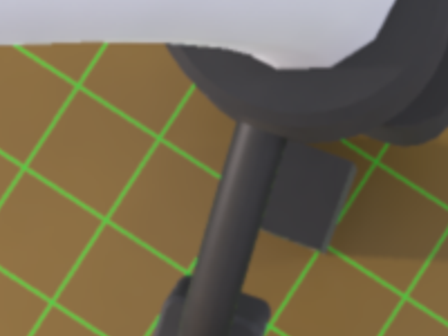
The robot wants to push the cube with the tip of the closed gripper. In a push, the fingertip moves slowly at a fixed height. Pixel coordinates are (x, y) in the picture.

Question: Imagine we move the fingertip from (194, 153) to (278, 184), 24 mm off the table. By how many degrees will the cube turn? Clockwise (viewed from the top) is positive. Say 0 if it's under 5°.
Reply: 0
